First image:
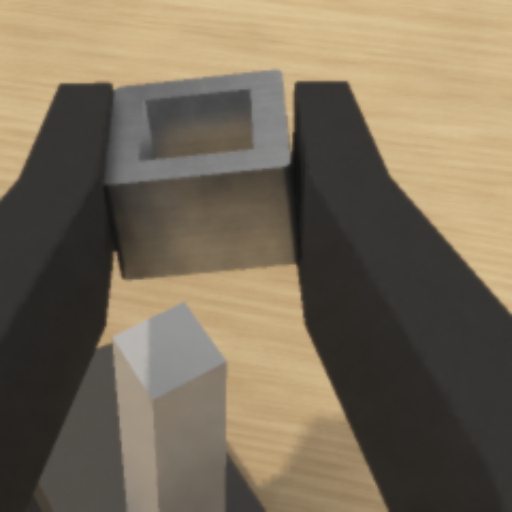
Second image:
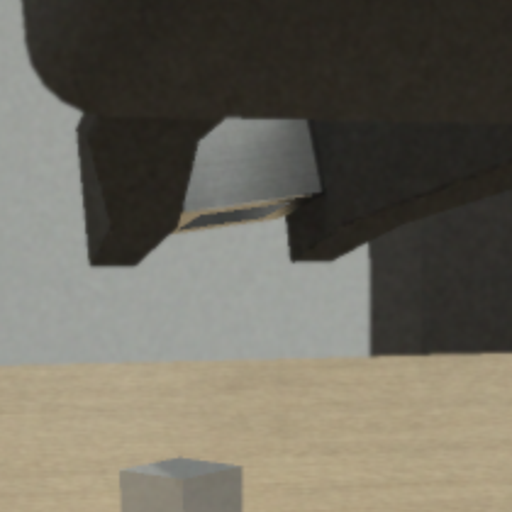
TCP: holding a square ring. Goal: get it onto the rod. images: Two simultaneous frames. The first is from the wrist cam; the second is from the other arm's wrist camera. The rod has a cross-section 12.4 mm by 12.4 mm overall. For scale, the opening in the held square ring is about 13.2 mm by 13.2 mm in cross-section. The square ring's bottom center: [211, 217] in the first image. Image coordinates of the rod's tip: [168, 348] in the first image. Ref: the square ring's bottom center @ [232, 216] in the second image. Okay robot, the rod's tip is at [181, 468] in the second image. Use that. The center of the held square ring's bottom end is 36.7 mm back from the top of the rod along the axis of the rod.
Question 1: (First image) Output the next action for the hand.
Tilt the square ring's rear end 7° to the right and 12° toward the viewer, pivoting on its bottom. Twist it 31° anticlockwise, as seen from its rear end. Shift the square ring 6.1 mm to the left and 6.9 mm away from the viewer. Then push it straight on.
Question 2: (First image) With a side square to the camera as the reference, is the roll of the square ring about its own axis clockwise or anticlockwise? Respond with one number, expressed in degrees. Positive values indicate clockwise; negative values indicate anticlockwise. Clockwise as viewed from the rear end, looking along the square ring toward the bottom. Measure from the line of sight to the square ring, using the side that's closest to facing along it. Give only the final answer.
6
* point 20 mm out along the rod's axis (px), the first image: [165, 261]
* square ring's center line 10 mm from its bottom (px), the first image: [201, 150]
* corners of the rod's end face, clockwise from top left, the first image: [112, 336], [184, 301], [226, 361], [152, 400]
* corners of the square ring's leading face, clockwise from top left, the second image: [141, 239], [178, 214], [328, 193], [281, 218]
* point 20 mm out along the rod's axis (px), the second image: [178, 331]
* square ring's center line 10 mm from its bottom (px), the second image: [218, 146]
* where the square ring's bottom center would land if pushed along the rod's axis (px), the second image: [236, 472]
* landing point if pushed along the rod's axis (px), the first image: [211, 389]
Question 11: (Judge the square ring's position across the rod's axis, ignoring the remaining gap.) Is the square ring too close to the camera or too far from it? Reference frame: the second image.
Too close
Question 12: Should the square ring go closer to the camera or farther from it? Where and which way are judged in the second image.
Farther
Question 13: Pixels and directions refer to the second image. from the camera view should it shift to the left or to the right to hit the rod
to the left
